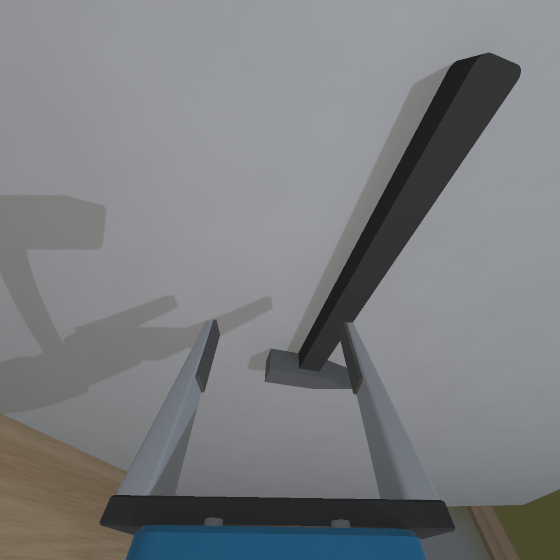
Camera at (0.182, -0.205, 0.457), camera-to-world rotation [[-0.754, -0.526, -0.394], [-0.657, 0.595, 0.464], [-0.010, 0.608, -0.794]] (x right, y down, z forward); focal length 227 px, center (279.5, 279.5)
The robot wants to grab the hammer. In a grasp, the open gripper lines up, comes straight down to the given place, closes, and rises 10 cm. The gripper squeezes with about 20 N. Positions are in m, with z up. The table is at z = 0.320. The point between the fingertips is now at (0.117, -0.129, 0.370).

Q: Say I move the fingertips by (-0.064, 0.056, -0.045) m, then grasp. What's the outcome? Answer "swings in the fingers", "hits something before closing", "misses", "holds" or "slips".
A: holds

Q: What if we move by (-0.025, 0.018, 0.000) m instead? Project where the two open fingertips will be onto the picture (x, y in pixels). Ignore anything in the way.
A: (237, 358) and (344, 359)

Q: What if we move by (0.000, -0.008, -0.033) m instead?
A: (236, 283) and (340, 284)
